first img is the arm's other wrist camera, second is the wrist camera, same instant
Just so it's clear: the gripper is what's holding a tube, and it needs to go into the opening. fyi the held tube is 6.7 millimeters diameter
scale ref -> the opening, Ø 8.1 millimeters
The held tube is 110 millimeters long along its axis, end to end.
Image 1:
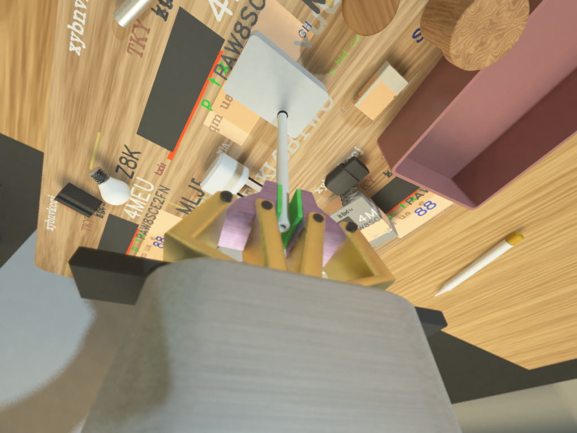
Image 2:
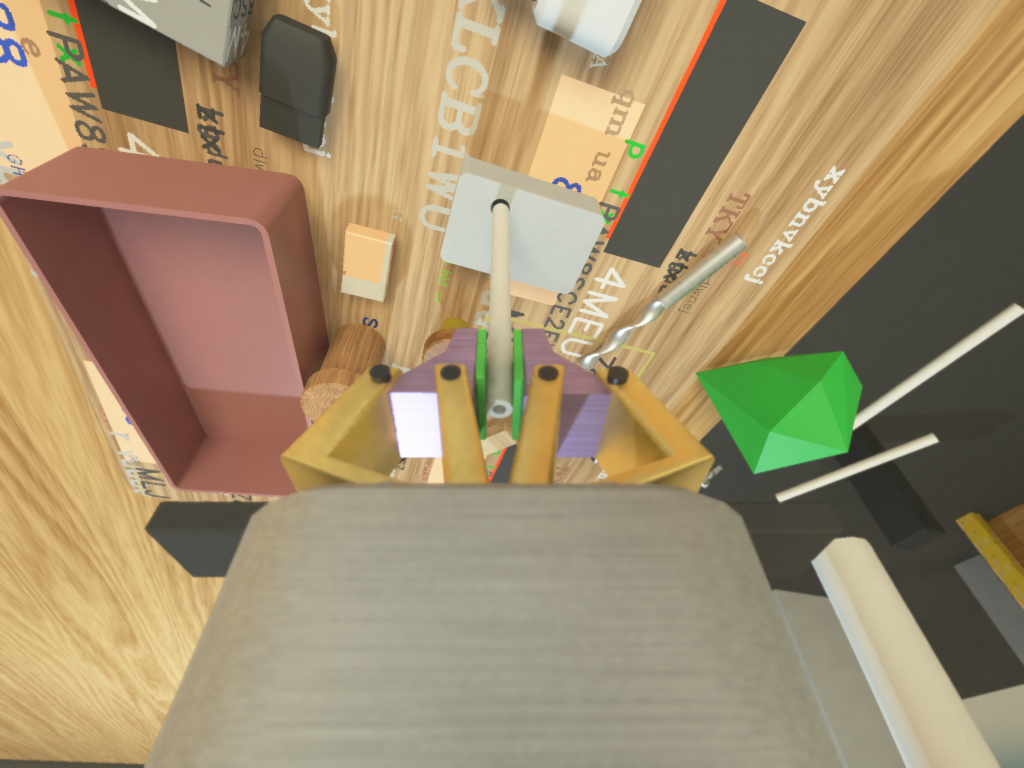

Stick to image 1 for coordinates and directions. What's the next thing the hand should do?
It's lined up and straight, so guide it straight in.
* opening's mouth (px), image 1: (282, 115)
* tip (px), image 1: (282, 117)
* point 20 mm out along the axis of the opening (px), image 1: (282, 128)
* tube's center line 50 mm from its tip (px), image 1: (282, 153)
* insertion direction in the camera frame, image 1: [-0.01, -0.69, 0.73]
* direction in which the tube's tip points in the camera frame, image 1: [-0.01, -0.69, 0.73]
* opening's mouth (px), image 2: (500, 208)
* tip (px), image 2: (500, 211)
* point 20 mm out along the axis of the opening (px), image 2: (500, 230)
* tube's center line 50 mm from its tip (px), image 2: (500, 276)
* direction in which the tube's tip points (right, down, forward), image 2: [-0.01, -0.69, 0.72]
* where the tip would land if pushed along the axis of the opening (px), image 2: (500, 208)
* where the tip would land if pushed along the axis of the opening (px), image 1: (282, 115)
